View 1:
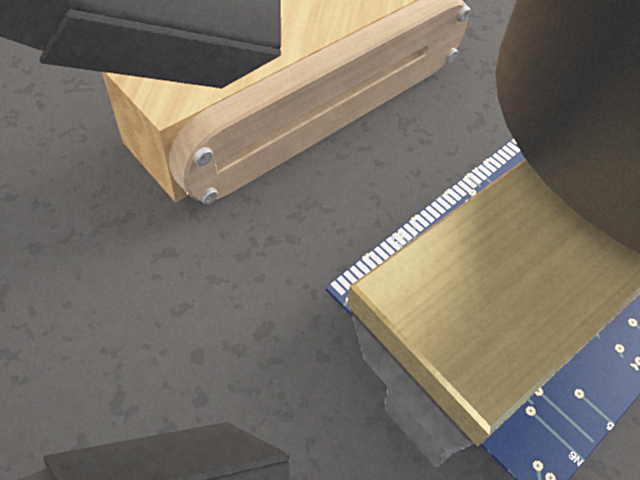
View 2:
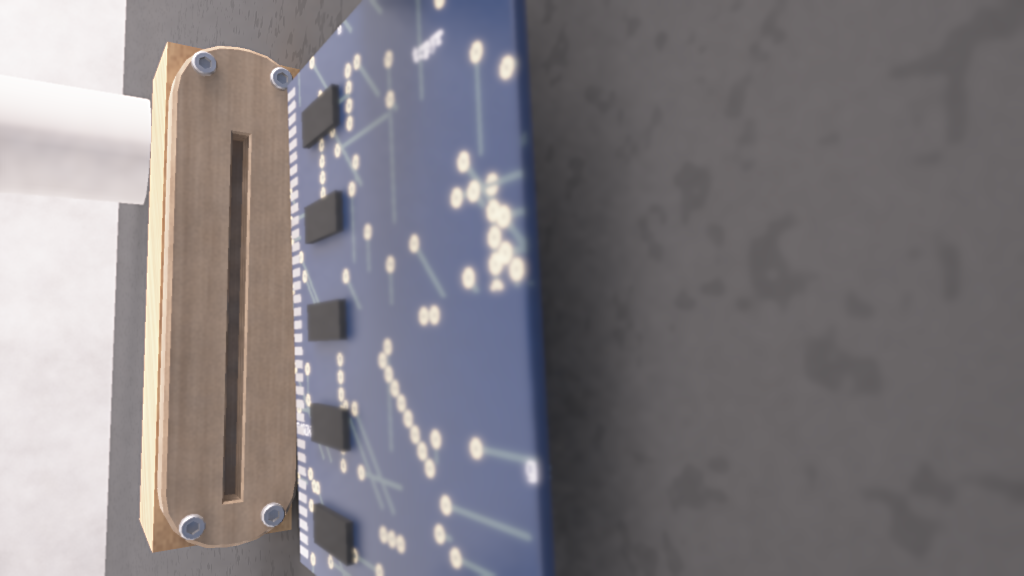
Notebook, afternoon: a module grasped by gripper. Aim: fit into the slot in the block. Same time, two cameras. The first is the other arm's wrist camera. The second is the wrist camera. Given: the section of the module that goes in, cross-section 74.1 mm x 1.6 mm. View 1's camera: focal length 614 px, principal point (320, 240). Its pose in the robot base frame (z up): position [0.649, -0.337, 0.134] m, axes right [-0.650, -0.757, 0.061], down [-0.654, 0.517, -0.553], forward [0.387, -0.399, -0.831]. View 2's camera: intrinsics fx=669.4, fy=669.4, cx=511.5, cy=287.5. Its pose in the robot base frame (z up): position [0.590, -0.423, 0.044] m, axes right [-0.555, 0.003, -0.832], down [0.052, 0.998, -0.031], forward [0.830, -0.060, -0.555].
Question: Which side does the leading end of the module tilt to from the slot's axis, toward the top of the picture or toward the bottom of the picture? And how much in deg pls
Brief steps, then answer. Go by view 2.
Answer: Leading end at (298, 318)
50 mm back along its center line: (458, 296)
If it were straight, that would be at (452, 314)
The difference has a component of 18.2 px toward the top of the picture
At about 10.55 px/mm, that's 18.2 / 10.55 = 1.7 mm
Its back end leans asin(1.7 / 50) = 2° that way, so its leading end points toward the bottom of the picture
Answer: Down, 2 deg

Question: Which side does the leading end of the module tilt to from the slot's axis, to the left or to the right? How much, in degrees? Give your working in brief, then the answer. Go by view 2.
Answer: Leading end at (298, 318)
50 mm back along its center line: (458, 296)
If it were straight, that would be at (452, 314)
The difference has a component of 5.5 px to the right
At about 9.27 px/mm, that's 5.5 / 9.27 = 0.6 mm
Its back end leans asin(0.6 / 50) = 1° that way, so its leading end points to the left
Answer: Left, 1 deg

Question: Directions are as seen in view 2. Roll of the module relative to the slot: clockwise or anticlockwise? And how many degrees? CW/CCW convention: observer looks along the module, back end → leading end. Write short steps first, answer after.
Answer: Across its leading end, its midline runs from (292, 96) to (305, 550)
Matched to the slot, that would run from (300, 97) to (296, 551)
So it's rolled about 2° anticlockwise
Answer: Anticlockwise, 2 deg

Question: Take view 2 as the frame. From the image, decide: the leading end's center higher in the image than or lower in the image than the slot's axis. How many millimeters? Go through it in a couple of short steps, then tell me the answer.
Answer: Leading end at (298, 318), slot at (237, 314)
Gap along the axis ≈ 40.8 mm
Pushed straight in, it lands at (241, 319)
Its miss has a component of 5.2 px toward the bottom of the picture
Scale that way ≈ 4.84 px/mm
Offset = 5.2 / 4.84 = 1.1 mm
Answer: Lower, 1.1 mm
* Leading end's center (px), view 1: (434, 201)
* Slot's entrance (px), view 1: (331, 104)
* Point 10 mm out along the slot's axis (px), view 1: (355, 125)
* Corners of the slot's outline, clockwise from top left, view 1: (217, 164), (427, 46), (424, 55), (218, 172)
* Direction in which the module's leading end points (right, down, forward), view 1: [-0.67, -0.65, 0.37]
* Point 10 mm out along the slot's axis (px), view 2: (248, 314)
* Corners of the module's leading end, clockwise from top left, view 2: (287, 95), (297, 97), (310, 549), (300, 551)
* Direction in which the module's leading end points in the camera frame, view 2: [-0.56, 0.08, 0.82]
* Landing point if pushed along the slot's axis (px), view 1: (327, 108)

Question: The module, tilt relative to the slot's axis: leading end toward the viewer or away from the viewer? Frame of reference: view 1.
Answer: Toward
